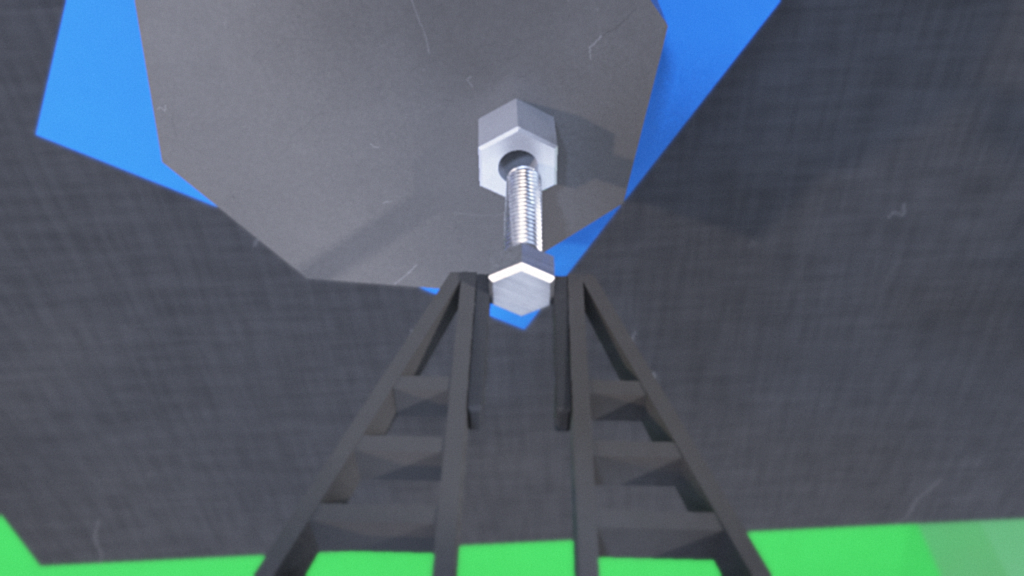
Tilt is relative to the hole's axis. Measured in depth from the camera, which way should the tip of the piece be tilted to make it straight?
Away from the camera
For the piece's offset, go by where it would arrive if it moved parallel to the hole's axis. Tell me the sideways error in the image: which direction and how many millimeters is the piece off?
Right, 1 mm
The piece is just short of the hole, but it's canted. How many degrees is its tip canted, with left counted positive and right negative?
-3°
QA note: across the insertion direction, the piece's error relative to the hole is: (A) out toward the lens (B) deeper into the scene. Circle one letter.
B
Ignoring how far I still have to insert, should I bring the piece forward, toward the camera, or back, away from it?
I should bring it forward.
